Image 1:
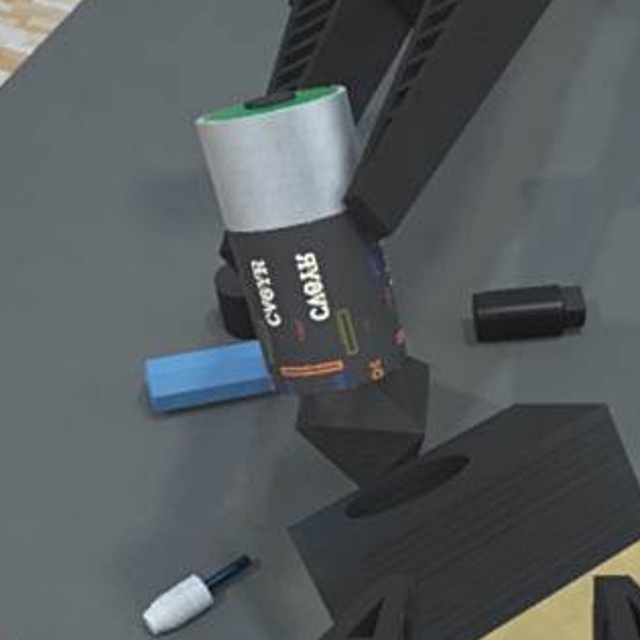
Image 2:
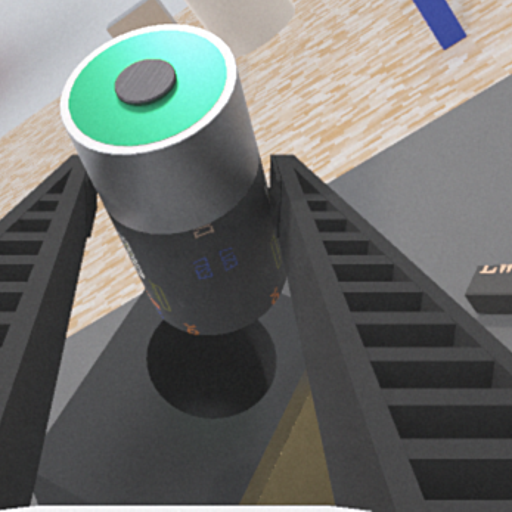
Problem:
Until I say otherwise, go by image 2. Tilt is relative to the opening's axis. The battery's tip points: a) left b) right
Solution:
b
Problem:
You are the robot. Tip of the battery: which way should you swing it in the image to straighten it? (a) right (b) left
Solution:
b
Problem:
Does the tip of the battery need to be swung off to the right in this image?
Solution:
No.
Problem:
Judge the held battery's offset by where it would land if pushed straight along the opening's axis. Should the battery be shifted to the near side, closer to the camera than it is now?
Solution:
Yes
